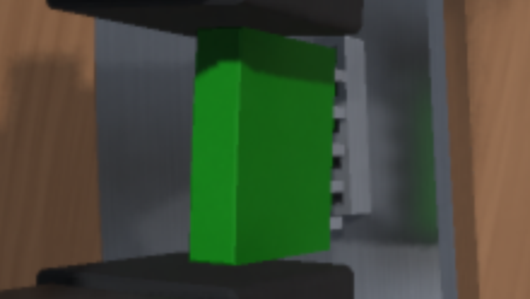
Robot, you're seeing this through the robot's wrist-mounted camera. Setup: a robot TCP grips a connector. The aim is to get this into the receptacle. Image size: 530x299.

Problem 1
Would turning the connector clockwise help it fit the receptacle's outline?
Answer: No.
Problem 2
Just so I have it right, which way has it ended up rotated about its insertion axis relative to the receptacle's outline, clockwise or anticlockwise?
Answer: Clockwise
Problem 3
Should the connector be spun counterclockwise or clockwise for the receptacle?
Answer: Counterclockwise
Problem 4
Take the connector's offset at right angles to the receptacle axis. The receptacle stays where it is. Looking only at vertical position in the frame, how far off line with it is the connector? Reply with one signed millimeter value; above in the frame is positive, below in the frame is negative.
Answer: -3.3 mm
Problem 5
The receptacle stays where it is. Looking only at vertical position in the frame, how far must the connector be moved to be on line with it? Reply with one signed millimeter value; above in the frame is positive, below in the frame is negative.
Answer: +3.3 mm
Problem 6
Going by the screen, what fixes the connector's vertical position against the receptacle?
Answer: Bring it higher
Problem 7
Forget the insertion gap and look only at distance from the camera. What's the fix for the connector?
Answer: Move it away from the camera.
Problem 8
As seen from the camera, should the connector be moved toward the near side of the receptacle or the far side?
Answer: far
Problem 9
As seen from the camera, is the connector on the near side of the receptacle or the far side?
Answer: near
